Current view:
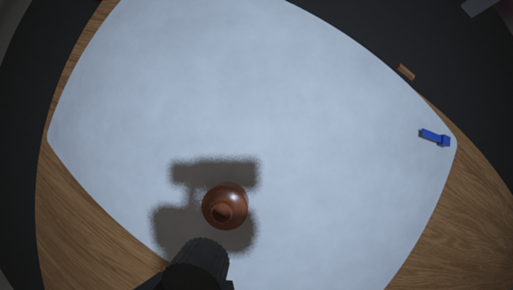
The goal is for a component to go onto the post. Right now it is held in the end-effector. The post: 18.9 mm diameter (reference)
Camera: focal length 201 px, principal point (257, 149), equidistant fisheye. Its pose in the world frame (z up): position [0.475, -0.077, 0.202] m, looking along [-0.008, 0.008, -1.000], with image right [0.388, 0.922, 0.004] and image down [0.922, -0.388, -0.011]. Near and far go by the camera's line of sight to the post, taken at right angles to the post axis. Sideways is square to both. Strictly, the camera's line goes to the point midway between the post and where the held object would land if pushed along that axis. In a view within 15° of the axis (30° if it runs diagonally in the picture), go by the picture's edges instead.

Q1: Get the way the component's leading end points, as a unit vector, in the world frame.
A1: [0.01, -0.01, -1.00]
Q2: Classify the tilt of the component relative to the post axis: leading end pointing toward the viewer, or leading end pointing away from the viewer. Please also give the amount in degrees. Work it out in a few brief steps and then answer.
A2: If it were straight, the component would be seen about 34° from end-on
It's seen about 33° from end-on
Its back end leans 34 - 33 = 1° toward the viewer, so its leading end points away from the viewer
=> away, 1 degree
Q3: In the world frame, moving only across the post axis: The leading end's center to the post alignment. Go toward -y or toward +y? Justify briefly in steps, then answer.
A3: Move to the right ≈ -4.1 mm, along [0.77, 0.64, 0.00]
Move away from the viewer ≈ 0.2 mm, along [0.64, -0.77, 0.00]
y: -4.1 × 0.64 + 0.2 × -0.77 = -2.8 mm
=> -y
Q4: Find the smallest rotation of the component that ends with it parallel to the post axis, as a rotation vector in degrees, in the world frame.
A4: [1, 1, 0]
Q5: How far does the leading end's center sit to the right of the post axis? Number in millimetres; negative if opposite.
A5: +4.1
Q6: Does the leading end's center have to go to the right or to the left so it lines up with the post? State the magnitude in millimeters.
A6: left, 4.1 mm
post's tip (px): (221, 213)
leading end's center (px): (204, 259)
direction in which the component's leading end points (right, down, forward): [-0.01, 0.03, 1.00]
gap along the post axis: 73.0 mm
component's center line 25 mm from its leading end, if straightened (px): (190, 288)
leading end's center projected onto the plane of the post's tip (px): (225, 216)
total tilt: 1 degree
